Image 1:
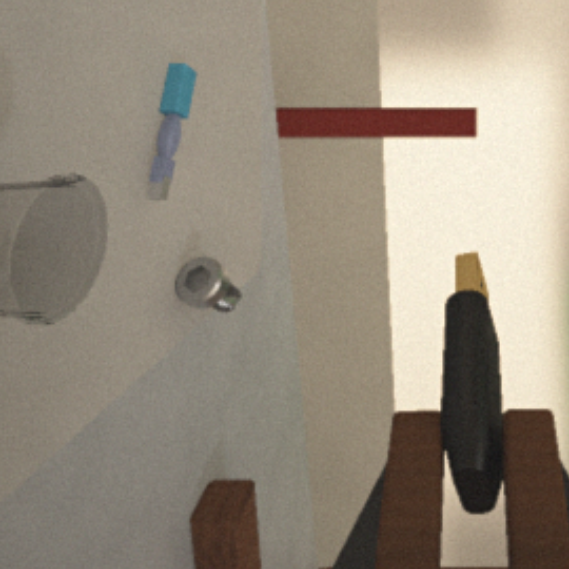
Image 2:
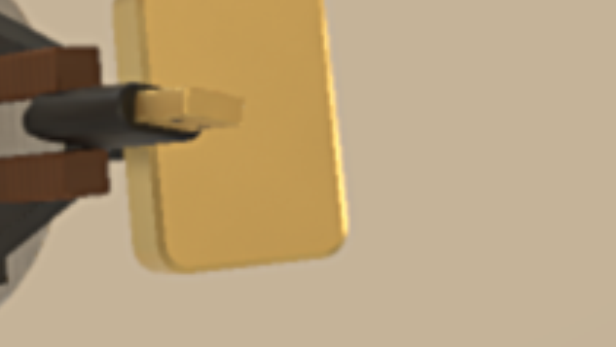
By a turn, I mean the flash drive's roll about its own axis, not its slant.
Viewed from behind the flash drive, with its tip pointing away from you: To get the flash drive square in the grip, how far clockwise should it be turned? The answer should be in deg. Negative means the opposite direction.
+11

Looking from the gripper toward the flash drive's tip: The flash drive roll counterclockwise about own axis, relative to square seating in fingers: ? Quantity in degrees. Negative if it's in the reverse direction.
+11

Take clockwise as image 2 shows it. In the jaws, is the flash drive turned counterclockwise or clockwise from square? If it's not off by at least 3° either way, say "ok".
clockwise
